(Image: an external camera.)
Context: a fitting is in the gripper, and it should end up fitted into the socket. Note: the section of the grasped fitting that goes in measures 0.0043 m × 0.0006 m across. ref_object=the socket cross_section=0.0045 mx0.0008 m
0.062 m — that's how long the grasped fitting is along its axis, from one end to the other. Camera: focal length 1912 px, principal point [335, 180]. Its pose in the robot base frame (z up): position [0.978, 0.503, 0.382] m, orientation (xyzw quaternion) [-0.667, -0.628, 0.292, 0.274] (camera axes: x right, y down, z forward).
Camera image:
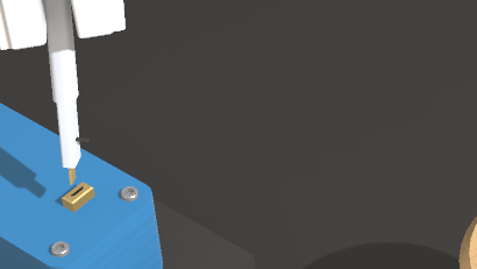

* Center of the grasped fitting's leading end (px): [73, 180]
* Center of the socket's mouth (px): [77, 191]
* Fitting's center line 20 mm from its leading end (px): [67, 112]
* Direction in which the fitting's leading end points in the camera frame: [0.00, 0.83, 0.56]
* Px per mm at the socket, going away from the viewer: 2.7
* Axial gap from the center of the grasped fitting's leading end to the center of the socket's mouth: 8 mm
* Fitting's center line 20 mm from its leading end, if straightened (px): [61, 119]
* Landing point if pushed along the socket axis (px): [77, 204]

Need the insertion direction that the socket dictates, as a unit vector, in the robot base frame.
[0.00, 0.00, -1.00]

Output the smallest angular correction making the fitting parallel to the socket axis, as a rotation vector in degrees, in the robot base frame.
[3, 9, 0]

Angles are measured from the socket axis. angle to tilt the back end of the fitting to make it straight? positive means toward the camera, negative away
+8.1°

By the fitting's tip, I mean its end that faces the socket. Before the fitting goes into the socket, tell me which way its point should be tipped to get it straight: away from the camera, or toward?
Away

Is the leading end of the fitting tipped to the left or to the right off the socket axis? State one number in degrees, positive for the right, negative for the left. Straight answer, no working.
-4.6

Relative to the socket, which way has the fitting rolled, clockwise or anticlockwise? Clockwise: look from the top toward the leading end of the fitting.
Anticlockwise

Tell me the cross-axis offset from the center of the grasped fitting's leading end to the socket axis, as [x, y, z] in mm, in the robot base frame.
[-4.6, -0.4, 0.0]

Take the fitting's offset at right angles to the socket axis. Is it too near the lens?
Yes

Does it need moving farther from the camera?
Yes.
